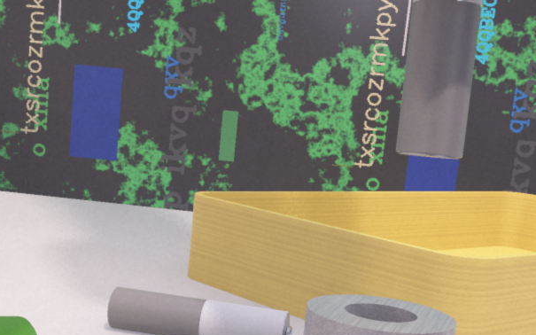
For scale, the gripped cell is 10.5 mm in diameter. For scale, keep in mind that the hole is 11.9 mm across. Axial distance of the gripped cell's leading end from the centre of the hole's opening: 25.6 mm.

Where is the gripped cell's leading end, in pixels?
[428, 156]
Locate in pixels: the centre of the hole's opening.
[380, 312]
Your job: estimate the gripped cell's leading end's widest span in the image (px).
64 px
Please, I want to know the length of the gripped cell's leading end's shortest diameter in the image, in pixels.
1 px
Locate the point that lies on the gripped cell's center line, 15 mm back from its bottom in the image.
[440, 60]
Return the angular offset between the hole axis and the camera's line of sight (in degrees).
77°
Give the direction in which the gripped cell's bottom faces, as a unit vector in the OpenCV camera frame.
[-0.09, 0.99, 0.12]
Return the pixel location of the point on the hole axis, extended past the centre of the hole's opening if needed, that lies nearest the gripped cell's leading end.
[401, 154]
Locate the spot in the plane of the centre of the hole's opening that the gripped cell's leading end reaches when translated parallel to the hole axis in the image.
[407, 311]
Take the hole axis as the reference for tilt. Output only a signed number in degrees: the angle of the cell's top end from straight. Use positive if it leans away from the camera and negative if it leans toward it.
4
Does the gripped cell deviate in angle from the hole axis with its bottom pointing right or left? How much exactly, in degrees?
right, 1°
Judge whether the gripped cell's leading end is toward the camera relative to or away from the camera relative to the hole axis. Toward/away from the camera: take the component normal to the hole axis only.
away
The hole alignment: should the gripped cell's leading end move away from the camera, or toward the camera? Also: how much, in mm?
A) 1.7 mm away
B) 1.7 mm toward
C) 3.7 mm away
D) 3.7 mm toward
D
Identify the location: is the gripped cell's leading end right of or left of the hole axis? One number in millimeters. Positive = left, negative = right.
-4.2
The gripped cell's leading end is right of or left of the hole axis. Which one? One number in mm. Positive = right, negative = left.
4.2
